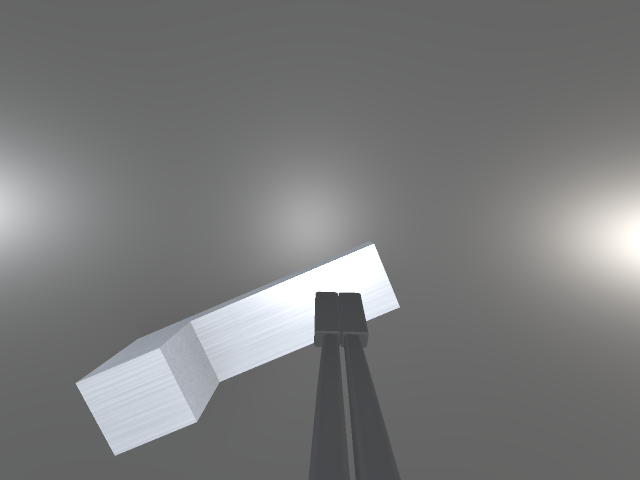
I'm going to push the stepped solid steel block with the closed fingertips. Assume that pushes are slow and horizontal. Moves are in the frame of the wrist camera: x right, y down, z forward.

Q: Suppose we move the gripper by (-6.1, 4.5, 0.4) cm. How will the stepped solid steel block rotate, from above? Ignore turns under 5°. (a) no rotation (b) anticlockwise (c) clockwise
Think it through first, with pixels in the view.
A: The push goes from (337, 298) to (196, 401).
In the view, it goes mostly left.
The center of mass is at (225, 344).
The push's line passes below the center of mass.
Pushing left, below the center of mass, turns it clockwise.
Answer: c

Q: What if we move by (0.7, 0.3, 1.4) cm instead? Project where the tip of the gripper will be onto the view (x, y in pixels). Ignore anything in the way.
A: (351, 299)

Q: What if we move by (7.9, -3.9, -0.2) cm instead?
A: (530, 206)

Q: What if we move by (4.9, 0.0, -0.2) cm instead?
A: (458, 300)

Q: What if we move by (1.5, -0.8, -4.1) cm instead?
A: (400, 301)
